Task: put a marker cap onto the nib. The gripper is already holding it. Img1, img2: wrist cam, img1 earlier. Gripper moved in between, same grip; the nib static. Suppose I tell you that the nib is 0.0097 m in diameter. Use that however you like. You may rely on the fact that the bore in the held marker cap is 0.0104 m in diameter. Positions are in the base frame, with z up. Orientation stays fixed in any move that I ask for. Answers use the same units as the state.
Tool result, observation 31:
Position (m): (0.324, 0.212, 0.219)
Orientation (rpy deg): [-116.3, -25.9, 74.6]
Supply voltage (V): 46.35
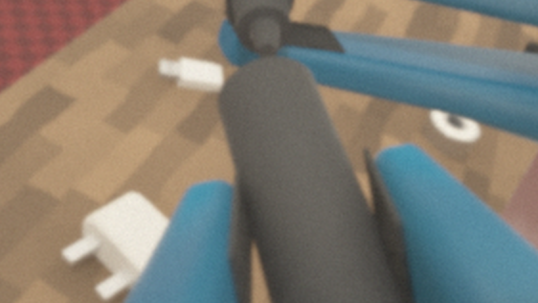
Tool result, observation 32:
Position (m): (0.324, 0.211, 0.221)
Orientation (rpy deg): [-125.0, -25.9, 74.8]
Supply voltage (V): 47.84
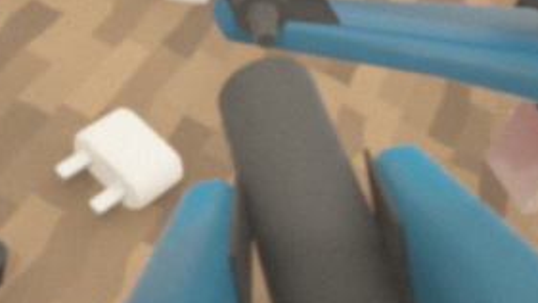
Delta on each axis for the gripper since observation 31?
(0.000, -0.001, 0.002)
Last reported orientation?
[-125.0, -25.9, 74.8]
